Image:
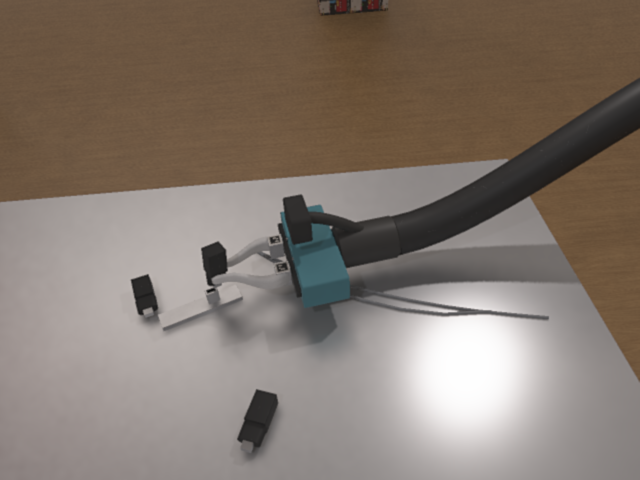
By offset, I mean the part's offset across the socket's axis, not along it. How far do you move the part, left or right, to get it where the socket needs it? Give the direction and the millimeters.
8.4 mm left
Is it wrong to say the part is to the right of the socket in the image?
No
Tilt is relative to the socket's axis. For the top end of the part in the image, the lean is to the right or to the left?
right
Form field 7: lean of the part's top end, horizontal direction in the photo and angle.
Right, 6.6°
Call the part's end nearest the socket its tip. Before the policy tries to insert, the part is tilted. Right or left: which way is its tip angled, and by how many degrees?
Left, 6.6 degrees
